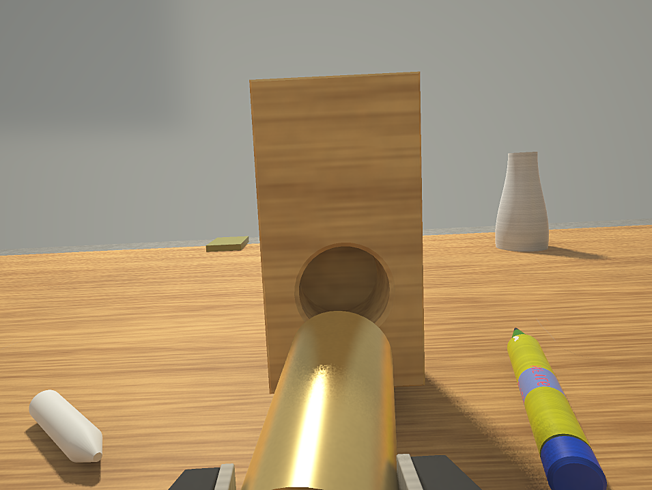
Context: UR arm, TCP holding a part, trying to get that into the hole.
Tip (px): [340, 356]
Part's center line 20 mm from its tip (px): [332, 412]
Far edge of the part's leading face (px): [354, 398]
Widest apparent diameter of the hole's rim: 92 px
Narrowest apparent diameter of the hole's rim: 88 px
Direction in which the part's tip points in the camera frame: [0.15, -0.29, 0.95]
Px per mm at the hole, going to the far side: 3.3
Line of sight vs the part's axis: 33 degrees
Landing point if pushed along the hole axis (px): [333, 323]
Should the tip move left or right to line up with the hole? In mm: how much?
5.6 mm right
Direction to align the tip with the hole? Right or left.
Right
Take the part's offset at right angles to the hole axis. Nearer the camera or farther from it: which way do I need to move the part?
Nearer the camera.
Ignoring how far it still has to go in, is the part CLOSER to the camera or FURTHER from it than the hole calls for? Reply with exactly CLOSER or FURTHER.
FURTHER
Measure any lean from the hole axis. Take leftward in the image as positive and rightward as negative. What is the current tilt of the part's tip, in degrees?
-12°
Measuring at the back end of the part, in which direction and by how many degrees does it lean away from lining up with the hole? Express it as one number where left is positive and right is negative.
+12°
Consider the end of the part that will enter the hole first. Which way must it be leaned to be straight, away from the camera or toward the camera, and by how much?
Away from the camera, 6°
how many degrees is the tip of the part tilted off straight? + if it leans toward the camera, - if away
+6°
